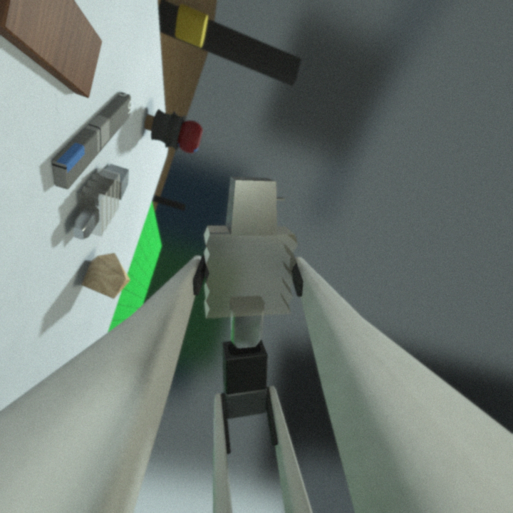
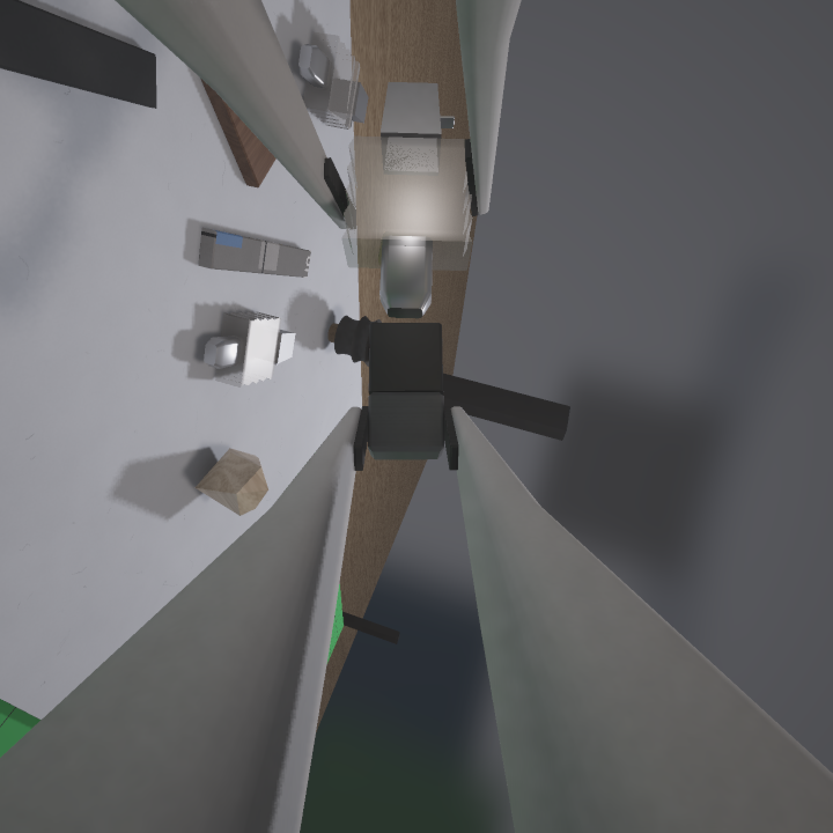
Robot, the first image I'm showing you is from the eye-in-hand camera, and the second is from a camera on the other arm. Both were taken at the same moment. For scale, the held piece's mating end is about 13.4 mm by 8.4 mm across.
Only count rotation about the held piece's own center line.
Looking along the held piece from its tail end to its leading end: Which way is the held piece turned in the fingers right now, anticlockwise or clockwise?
Anticlockwise
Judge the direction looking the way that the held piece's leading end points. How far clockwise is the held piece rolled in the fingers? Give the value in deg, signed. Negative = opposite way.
-10.3
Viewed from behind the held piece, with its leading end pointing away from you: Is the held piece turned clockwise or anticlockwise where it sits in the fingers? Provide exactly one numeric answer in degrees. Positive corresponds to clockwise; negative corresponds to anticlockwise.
-10.3
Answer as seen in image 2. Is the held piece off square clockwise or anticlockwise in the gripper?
Clockwise
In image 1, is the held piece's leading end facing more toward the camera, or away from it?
Away
